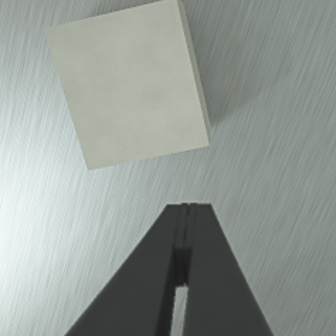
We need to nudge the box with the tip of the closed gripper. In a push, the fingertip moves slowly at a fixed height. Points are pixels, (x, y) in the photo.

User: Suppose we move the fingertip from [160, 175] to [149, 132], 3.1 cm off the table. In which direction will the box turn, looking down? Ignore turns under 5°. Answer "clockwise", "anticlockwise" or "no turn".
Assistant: no turn
